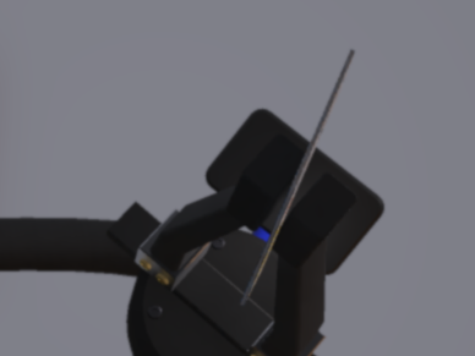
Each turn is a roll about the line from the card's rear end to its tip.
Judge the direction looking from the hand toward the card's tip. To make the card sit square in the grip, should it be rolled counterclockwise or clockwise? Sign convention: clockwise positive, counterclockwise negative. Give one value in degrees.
-17
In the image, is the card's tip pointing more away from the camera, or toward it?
Toward
